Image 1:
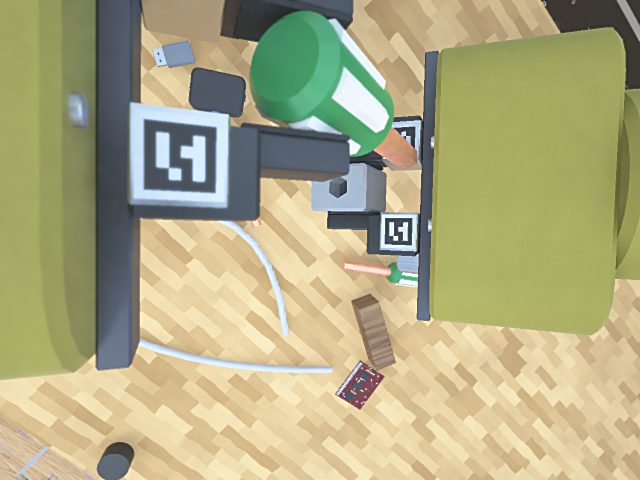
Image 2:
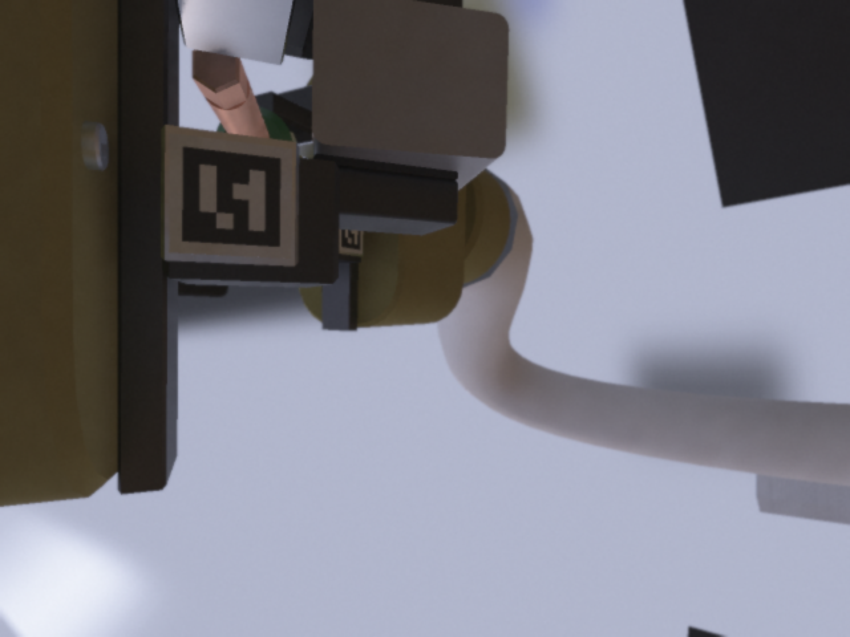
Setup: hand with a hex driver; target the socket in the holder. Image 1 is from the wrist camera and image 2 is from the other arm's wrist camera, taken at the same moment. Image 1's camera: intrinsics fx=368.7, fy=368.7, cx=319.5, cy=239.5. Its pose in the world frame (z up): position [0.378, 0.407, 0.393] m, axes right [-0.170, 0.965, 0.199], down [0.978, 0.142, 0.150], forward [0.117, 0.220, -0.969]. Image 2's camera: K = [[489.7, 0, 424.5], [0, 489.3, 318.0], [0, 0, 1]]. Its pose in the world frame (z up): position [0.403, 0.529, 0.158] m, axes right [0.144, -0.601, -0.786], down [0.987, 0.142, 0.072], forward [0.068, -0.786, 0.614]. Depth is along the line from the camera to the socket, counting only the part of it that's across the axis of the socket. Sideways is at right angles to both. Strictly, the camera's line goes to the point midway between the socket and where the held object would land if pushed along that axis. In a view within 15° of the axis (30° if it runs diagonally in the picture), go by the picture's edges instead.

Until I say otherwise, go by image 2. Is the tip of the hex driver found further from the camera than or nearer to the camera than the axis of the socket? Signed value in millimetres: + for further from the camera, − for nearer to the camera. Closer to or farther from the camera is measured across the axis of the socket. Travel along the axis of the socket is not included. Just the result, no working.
15.0

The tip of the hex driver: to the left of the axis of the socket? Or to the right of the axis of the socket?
Left

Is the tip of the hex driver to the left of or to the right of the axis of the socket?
Left

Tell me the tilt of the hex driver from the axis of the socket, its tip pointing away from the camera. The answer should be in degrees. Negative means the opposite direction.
-2

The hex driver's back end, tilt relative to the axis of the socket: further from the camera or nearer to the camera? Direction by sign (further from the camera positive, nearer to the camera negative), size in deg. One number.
2

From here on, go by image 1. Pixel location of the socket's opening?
(338, 187)

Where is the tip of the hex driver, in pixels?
(407, 158)

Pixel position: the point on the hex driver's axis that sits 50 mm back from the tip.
(363, 123)

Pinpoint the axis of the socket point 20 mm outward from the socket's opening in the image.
(317, 182)

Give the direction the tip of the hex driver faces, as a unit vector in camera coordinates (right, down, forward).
[0.48, 0.02, 0.88]

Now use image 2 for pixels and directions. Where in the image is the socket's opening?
(384, 139)

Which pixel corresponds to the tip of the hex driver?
(215, 65)

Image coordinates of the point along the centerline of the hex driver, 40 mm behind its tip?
(246, 128)

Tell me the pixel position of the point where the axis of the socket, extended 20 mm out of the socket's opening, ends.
(374, 165)

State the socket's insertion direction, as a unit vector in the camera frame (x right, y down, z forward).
[0.20, 0.04, -0.98]

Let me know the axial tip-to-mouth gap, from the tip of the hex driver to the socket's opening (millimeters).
0.3 mm

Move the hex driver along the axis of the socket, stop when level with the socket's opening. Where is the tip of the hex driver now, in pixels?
(214, 64)

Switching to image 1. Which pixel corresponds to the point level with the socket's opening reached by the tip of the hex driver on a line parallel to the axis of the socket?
(407, 158)

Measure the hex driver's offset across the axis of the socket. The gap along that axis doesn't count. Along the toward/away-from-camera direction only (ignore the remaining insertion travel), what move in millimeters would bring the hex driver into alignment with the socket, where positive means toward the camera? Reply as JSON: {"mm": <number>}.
{"mm": -26.1}

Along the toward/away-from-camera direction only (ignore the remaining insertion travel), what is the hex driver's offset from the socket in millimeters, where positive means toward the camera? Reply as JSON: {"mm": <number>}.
{"mm": 26.1}
